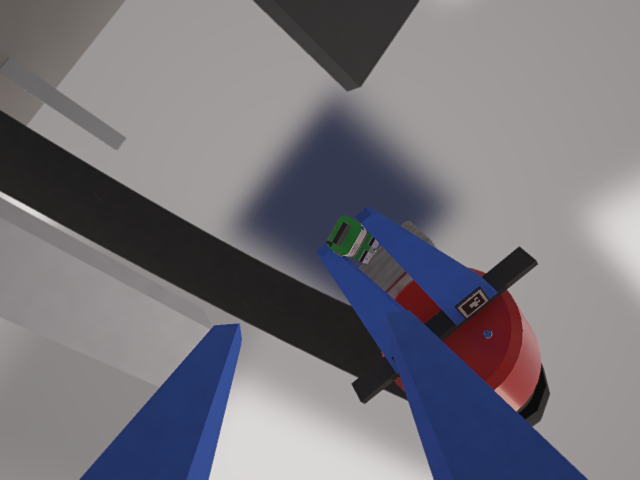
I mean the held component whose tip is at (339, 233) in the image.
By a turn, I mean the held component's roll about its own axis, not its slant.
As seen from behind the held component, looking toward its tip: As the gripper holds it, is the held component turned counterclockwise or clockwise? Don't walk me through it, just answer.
Clockwise

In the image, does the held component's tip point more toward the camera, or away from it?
Toward
